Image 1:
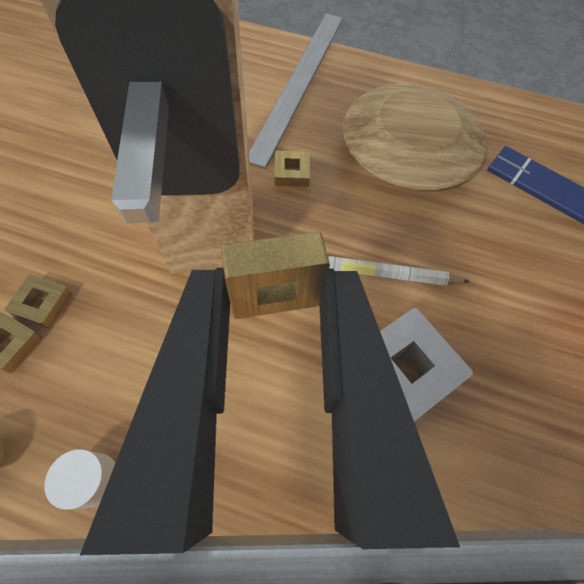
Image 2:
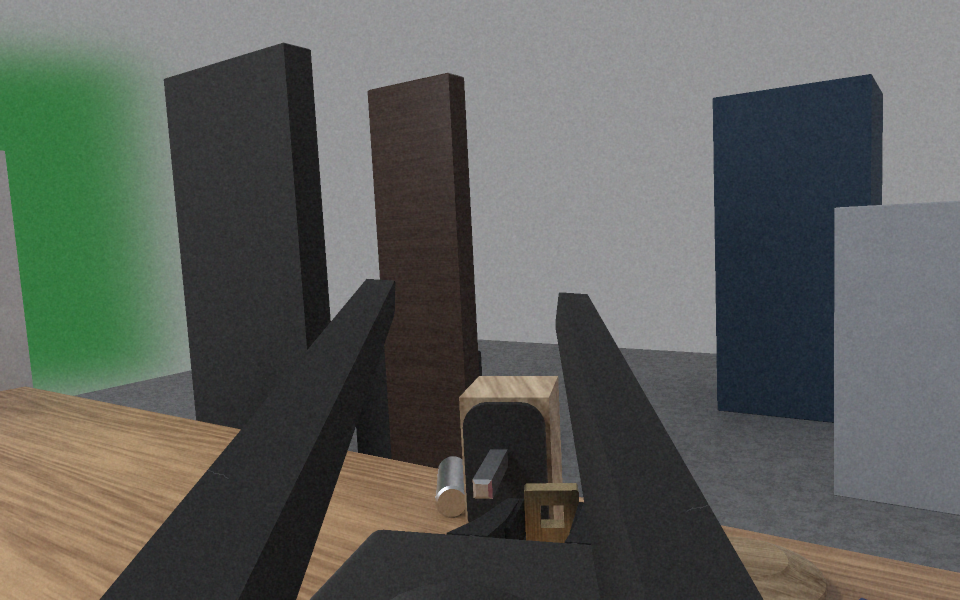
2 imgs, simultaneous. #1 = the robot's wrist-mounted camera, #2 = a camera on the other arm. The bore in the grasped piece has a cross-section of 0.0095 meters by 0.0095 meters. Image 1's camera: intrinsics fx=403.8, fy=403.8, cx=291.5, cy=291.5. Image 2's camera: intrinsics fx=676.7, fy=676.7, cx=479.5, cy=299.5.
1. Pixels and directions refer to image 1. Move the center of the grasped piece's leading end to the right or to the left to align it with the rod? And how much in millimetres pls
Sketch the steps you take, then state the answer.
Leading end at (272, 263), rod at (135, 216)
Gap along the axis ≈ 14.1 mm
Pushed straight on, it lands at (269, 214)
Its miss has a component of 133.8 px to the right
Scale that way ≈ 4.14 px/mm
Offset = 133.8 / 4.14 = 32.3 mm
Answer: 32.3 mm left
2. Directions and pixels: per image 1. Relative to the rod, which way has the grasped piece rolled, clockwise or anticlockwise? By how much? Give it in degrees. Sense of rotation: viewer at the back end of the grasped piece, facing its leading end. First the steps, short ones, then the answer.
Across its leading end, its midline runs from (225, 269) to (317, 256)
Matched to the rod, that would run from (225, 269) to (317, 256)
So it's rolled about 0°
Answer: 0 degrees
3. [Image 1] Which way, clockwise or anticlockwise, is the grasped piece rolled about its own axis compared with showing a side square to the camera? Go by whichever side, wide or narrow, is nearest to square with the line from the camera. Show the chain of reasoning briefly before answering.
Across its leading end, its midline runs from (225, 269) to (317, 256)
Square to the camera, that would run from (226, 271) to (317, 254)
So it's rolled about 5° clockwise
Answer: clockwise
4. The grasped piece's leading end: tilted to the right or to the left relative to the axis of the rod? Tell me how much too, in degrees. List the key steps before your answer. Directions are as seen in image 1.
Leading end at (272, 263)
10 mm back along its center line: (279, 300)
If it were straight, that would be at (274, 301)
The difference has a component of 4.9 px to the right
At about 4.36 px/mm, that's 4.9 / 4.36 = 1.1 mm
Its back end leans asin(1.1 / 10) = 6° that way, so its leading end points to the left
Answer: 6 degrees left
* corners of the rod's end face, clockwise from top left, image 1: (119, 209), (143, 208), (150, 222), (127, 223)
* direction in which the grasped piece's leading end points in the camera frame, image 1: [-0.18, -0.89, 0.43]
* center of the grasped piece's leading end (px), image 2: (552, 508)
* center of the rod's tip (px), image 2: (481, 490)
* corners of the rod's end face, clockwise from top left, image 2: (475, 484), (487, 484), (488, 496), (476, 496)
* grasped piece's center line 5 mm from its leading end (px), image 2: (552, 513)
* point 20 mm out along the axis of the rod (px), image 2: (472, 508)
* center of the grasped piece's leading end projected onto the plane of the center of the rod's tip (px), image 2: (555, 495)
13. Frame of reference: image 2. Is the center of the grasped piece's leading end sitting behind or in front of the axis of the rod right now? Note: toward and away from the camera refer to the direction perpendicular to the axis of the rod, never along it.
in front
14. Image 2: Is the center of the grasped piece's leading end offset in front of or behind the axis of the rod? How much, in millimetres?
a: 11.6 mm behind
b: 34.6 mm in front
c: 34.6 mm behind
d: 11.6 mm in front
d
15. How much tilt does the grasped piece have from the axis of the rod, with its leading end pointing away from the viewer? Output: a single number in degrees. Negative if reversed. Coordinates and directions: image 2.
3
